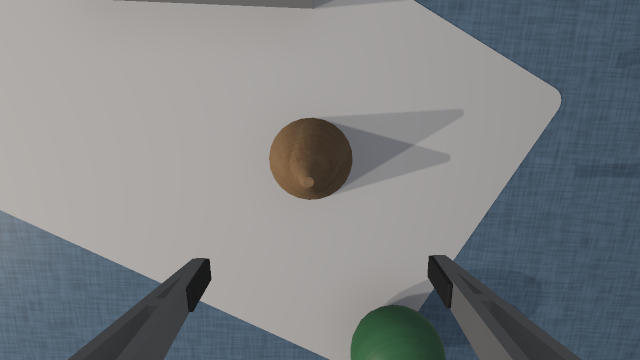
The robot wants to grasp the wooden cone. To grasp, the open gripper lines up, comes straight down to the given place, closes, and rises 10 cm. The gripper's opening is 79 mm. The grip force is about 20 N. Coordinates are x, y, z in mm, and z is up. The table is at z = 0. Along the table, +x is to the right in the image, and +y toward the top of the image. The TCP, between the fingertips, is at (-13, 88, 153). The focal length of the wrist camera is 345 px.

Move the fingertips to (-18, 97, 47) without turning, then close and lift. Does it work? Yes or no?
Yes

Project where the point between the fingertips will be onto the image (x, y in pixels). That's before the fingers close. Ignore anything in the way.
(311, 176)

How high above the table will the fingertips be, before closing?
47 mm

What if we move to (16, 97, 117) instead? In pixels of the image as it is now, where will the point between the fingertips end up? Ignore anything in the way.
(382, 210)

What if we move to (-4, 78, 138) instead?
(341, 273)

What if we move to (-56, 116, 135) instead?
(210, 180)

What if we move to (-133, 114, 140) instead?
(4, 191)

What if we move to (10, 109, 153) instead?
(385, 213)

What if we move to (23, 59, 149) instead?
(411, 329)
